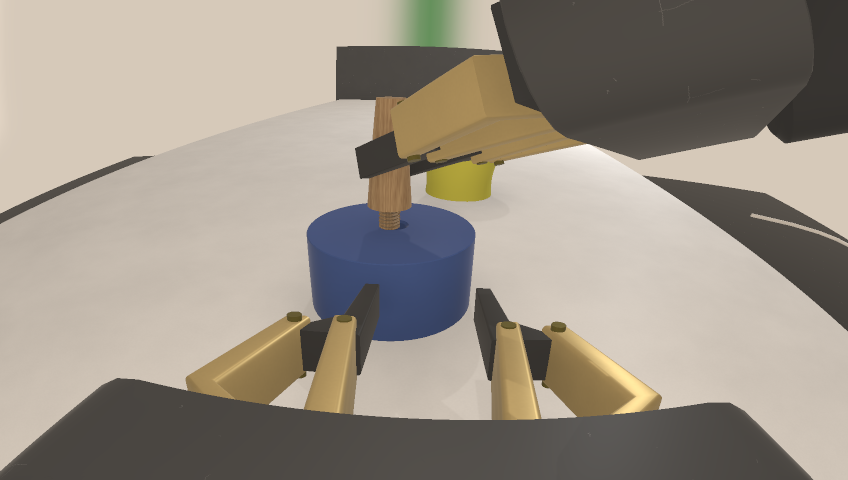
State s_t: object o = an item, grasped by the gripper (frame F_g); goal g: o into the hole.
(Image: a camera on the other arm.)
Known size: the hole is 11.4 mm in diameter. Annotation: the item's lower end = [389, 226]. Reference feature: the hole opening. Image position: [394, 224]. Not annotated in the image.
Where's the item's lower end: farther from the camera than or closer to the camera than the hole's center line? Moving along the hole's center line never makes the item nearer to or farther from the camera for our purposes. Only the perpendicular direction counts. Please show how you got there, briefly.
Leading end at [389, 226], hole at [394, 224]
Gap along the axis ≈ 0.4 mm
Pushed straight in, it lands at [389, 227]
Its miss has a component of 2.9 px closer to the camera
Scale that way ≈ 0.77 px/mm
Offset = 2.9 / 0.77 = 3.8 mm
Final answer: closer

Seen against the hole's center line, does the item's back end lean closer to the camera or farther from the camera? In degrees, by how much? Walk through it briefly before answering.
If it were straight, the item would be seen about 69° from end-on
It's seen about 69° from end-on
Its back end leans 69 - 69 = 0°
Final answer: 0°
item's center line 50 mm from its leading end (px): [390, 117]
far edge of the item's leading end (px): [389, 222]
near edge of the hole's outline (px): [394, 228]
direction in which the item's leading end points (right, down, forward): [-0.03, 0.92, 0.39]
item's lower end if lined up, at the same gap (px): [394, 223]
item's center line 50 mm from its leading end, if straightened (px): [390, 117]
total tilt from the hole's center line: 0°
